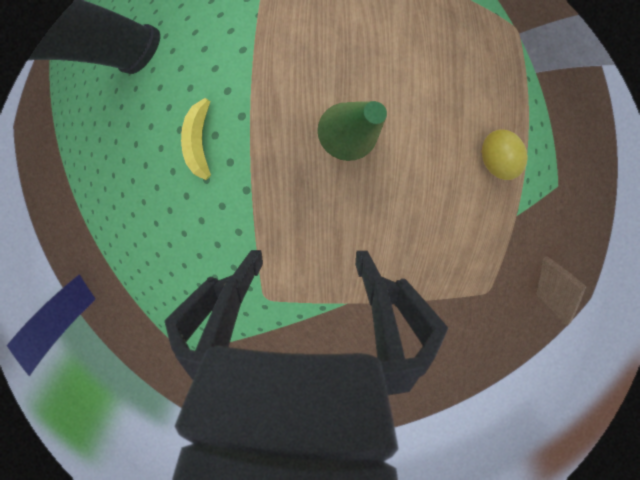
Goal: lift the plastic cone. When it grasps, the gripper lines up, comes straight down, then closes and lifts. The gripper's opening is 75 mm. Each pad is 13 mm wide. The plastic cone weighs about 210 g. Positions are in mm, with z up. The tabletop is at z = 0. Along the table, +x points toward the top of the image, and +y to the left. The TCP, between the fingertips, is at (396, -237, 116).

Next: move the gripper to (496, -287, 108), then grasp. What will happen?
It's held firmly, and lifts cleanly.
